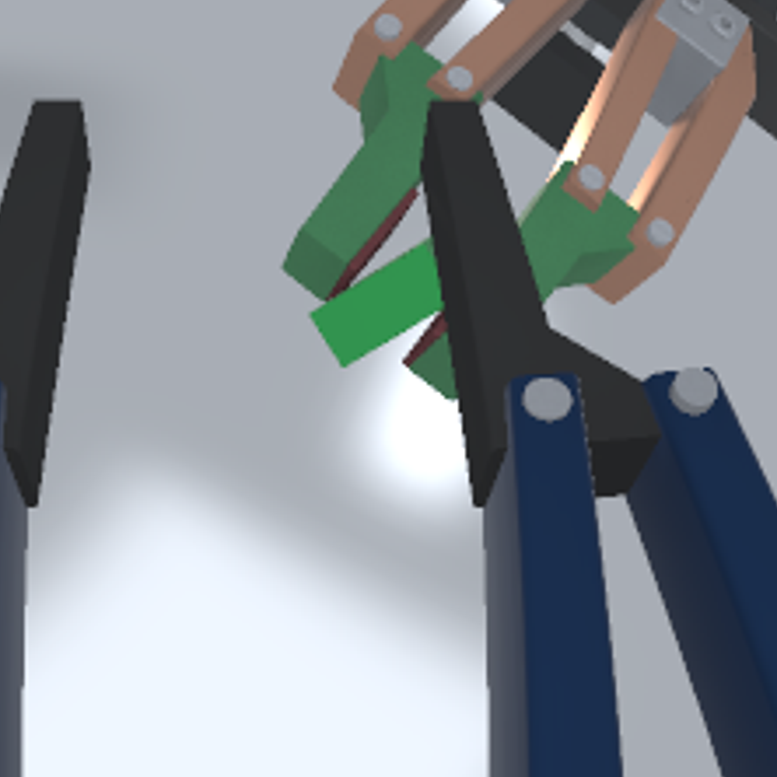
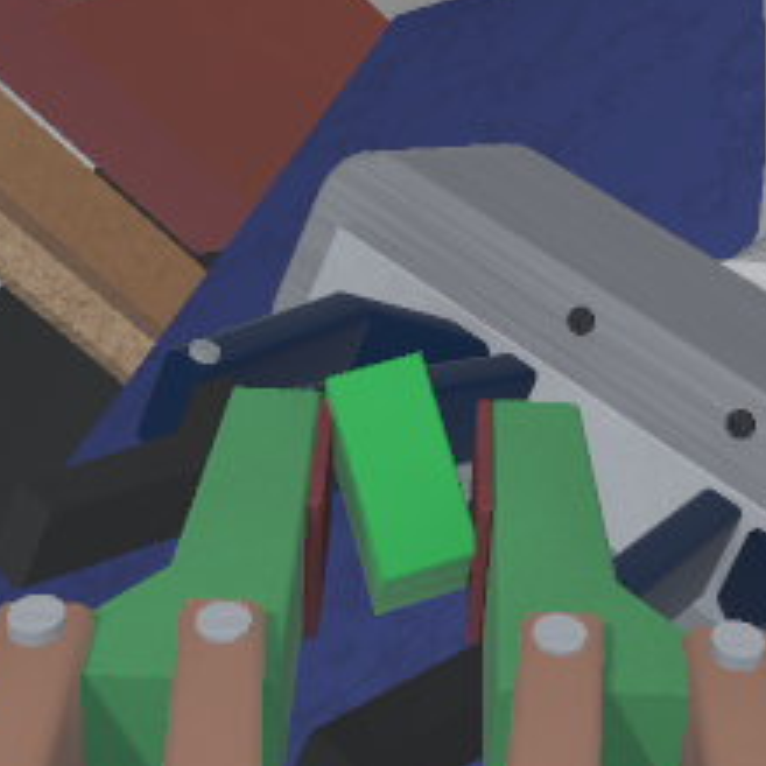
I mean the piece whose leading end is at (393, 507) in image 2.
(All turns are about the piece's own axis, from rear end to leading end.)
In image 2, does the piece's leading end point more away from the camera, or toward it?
away

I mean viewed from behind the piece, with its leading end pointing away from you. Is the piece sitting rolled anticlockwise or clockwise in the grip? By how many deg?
anticlockwise, 19.6°

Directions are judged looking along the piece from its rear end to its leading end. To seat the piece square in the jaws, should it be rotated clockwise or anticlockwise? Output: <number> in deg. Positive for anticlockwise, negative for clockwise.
-19.6

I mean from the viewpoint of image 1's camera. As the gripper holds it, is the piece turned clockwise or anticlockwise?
clockwise
